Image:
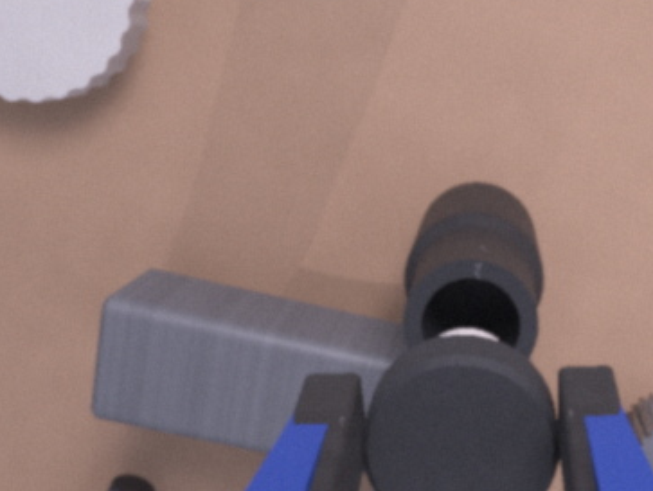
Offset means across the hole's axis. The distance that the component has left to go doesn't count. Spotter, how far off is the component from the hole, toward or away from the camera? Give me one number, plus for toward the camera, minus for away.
+1.1 mm

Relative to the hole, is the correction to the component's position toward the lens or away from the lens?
Away from the lens

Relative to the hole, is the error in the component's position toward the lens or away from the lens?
Toward the lens
